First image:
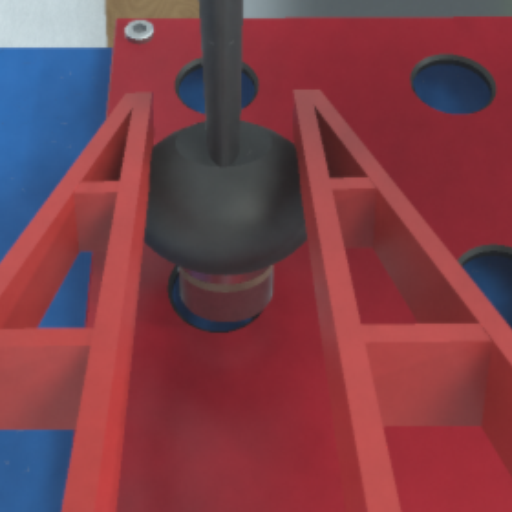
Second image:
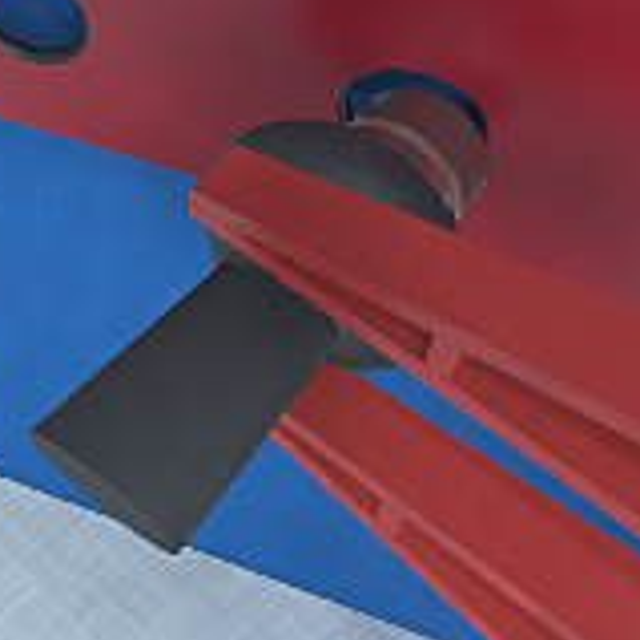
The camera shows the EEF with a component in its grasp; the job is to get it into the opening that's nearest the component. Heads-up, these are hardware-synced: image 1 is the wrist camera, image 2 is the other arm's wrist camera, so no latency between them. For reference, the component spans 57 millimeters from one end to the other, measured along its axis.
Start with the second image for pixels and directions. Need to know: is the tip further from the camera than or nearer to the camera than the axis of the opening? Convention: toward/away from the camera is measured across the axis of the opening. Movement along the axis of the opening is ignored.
nearer

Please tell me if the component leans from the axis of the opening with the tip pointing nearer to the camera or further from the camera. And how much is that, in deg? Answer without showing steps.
nearer, 2 degrees

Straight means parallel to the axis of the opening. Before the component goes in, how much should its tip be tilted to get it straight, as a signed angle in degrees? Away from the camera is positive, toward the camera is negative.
+2°
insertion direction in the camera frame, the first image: [0.01, 0.72, 0.70]
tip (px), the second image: (431, 139)
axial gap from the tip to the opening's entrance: 0.0025 m
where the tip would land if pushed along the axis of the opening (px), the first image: (226, 301)
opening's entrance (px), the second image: (411, 123)
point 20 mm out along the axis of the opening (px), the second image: (363, 259)
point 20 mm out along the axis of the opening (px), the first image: (218, 214)
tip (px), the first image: (226, 292)
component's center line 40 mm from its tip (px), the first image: (222, 70)
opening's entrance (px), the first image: (218, 287)
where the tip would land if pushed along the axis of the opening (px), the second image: (437, 122)
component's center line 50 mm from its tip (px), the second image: (145, 444)

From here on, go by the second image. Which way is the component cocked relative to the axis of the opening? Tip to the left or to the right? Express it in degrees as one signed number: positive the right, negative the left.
19

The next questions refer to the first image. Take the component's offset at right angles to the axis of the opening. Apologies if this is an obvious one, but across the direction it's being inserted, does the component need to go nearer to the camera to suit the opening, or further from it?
further

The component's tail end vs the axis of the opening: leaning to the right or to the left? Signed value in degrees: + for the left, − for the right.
1

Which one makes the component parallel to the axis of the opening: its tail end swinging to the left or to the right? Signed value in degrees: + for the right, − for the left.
1

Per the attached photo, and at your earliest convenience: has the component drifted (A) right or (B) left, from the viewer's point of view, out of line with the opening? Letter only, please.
A

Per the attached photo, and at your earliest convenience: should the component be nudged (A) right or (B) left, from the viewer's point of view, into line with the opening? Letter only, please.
B

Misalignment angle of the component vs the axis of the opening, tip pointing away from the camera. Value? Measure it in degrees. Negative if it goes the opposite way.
-19

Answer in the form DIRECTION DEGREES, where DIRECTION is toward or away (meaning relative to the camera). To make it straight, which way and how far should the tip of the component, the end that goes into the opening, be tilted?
away 19
